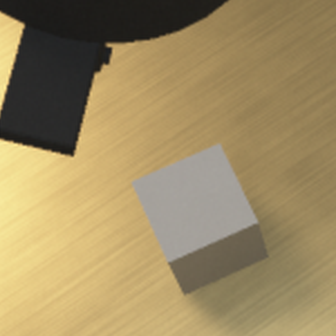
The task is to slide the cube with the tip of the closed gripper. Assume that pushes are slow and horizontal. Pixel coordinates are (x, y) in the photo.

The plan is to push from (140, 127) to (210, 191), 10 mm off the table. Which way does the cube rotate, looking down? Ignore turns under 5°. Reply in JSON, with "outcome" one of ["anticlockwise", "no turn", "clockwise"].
{"outcome": "clockwise"}
